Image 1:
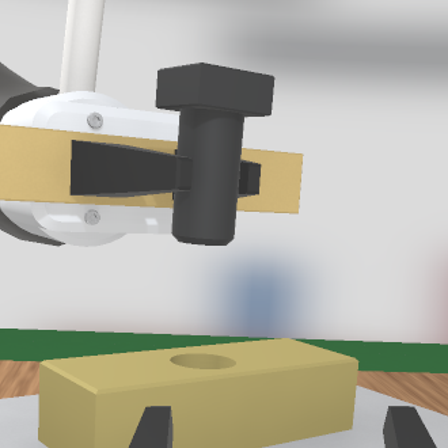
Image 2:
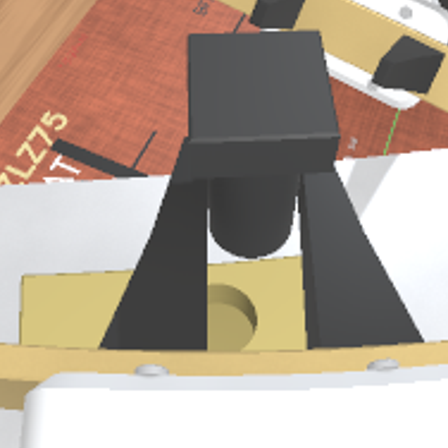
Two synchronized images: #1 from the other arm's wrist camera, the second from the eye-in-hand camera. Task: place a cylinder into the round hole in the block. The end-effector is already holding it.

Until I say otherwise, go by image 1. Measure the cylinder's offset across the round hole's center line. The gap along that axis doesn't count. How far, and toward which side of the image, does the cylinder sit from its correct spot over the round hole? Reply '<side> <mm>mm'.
left 2mm
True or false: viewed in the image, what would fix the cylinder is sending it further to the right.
True
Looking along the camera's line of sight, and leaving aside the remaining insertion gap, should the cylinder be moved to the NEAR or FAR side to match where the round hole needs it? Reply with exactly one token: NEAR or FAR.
FAR
